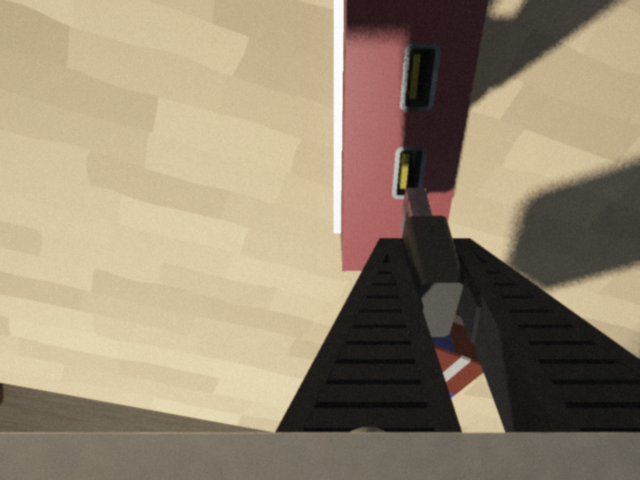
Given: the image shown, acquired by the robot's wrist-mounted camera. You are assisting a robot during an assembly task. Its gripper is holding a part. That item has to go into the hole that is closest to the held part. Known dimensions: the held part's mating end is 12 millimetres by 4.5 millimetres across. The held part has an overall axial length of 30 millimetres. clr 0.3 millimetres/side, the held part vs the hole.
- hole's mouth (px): (409, 173)
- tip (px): (412, 207)
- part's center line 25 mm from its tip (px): (431, 292)
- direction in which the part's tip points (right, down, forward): [-0.02, -0.70, 0.71]
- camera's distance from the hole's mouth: 12.8 cm
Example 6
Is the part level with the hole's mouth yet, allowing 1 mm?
no
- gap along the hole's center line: 8 mm
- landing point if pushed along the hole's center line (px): (407, 186)
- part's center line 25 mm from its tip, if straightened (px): (429, 287)
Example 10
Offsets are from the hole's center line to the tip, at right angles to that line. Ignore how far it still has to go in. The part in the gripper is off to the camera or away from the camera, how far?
Away from the camera, 4 mm.
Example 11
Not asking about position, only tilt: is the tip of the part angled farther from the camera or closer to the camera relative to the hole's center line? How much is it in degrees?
closer, 4°
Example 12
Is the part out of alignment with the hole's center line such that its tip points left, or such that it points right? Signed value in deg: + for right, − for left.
0
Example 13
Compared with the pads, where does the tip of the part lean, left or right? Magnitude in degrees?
left, 1°
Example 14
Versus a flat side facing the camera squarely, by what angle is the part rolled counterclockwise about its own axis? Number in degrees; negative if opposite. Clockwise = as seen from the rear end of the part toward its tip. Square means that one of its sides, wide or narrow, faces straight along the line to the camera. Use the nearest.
-16
